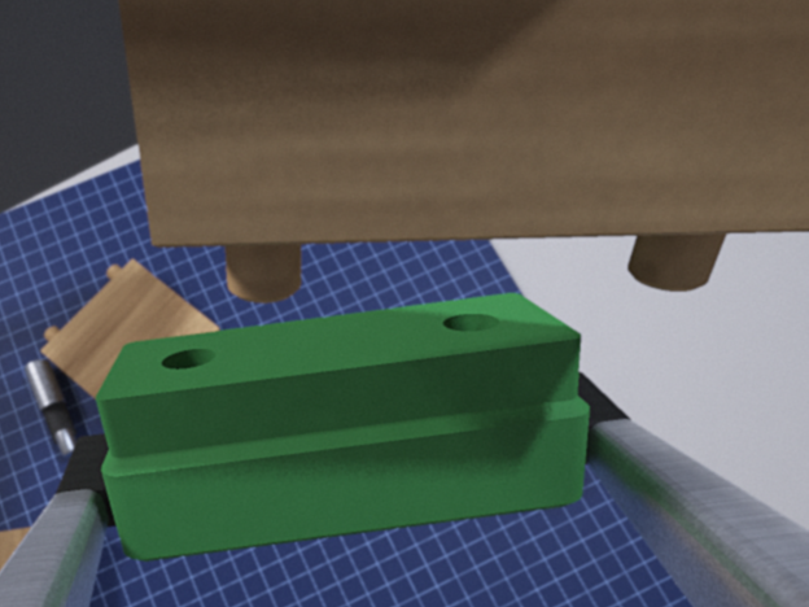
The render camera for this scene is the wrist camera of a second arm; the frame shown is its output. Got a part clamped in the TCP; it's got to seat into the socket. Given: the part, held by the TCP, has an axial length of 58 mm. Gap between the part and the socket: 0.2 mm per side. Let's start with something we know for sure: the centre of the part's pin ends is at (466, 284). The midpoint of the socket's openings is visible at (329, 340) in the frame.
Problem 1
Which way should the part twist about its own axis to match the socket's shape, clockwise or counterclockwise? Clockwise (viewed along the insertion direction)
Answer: counterclockwise

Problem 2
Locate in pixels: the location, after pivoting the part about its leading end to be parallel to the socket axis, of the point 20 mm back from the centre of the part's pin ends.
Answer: (465, 44)

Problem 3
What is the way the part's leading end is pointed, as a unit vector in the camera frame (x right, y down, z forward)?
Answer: [0.01, 0.83, 0.55]

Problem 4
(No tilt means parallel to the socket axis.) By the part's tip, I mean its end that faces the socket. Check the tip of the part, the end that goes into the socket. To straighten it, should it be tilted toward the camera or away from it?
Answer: Toward the camera

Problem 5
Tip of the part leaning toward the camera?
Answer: No

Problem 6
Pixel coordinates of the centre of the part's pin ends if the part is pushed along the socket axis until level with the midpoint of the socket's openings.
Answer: (466, 396)

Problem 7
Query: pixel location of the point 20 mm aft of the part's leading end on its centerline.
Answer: (504, 43)

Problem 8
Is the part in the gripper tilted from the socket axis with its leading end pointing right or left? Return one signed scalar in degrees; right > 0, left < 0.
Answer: -7.1

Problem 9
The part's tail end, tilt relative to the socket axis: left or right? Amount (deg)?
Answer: right, 7.1°

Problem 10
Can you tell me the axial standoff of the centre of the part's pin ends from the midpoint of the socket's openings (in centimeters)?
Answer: 1.2 cm

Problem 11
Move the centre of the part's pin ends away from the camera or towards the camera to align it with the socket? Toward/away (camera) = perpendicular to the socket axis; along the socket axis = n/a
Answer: away

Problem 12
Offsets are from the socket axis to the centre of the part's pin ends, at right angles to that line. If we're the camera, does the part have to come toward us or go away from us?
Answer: away from us
